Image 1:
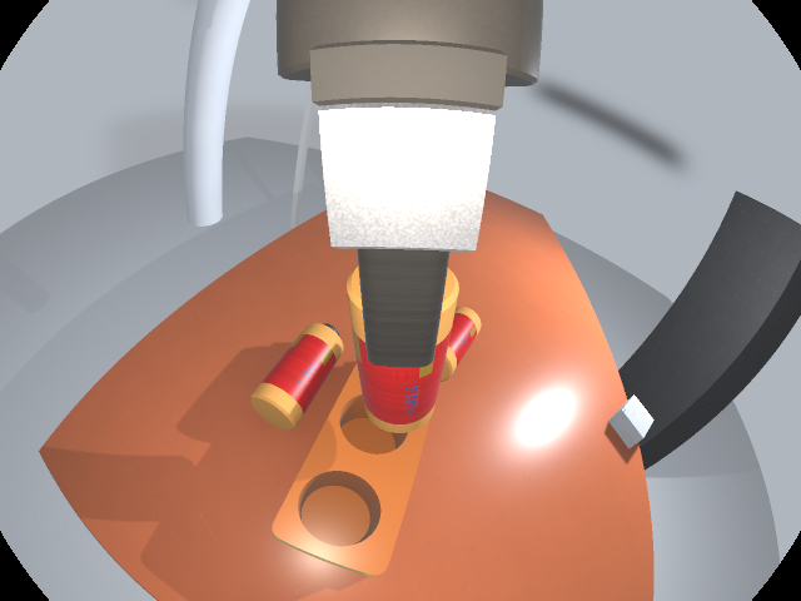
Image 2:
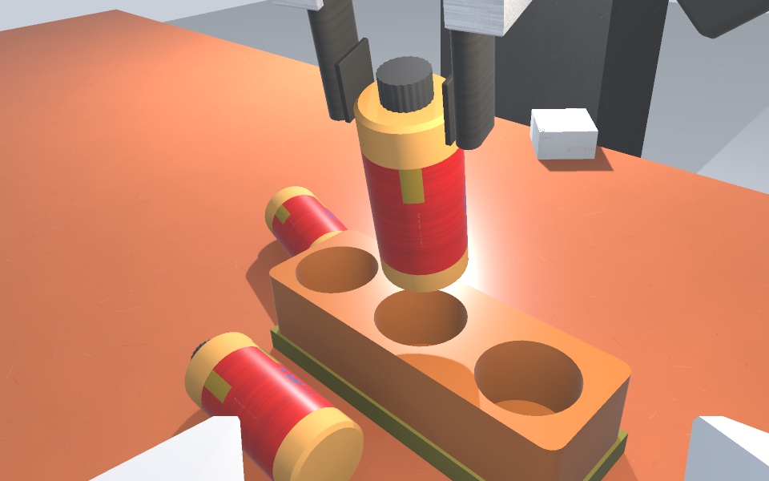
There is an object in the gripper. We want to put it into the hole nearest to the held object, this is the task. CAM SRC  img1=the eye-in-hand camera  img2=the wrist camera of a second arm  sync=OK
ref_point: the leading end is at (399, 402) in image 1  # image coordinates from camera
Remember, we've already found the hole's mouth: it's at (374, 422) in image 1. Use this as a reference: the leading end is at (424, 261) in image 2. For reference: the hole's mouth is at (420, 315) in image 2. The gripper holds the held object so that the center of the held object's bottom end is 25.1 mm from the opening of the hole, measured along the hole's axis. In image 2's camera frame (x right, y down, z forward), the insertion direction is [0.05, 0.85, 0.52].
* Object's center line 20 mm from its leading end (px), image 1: (399, 385)
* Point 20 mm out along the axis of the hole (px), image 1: (380, 408)
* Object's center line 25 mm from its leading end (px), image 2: (420, 225)
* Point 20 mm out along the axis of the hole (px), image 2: (419, 282)
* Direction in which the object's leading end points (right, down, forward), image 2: [0.12, 0.71, 0.69]
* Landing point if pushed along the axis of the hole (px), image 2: (425, 302)
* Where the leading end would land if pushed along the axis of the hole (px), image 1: (390, 421)
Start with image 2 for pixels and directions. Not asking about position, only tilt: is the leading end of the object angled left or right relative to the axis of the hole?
Right
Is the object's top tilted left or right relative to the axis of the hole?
Left
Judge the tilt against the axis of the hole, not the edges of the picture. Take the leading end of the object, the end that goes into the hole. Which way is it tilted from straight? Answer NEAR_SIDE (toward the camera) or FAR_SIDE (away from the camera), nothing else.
FAR_SIDE
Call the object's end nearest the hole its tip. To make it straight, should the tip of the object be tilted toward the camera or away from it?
The tip should be tilted 13° toward the camera.
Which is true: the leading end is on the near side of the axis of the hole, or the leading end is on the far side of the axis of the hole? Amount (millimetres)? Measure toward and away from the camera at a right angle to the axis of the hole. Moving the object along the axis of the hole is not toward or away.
10.7 mm to the far side
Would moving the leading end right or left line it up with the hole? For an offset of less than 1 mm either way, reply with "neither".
Left
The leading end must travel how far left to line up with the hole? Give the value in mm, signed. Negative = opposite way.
+2.6
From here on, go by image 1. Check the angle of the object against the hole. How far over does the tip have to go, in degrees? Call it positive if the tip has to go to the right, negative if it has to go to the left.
-12°
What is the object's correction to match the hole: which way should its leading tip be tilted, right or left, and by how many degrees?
Left, 12 degrees
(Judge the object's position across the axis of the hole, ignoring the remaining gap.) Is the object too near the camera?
No
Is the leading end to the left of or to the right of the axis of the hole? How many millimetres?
9.3 mm right
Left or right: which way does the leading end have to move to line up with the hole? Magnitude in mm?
9.3 mm left
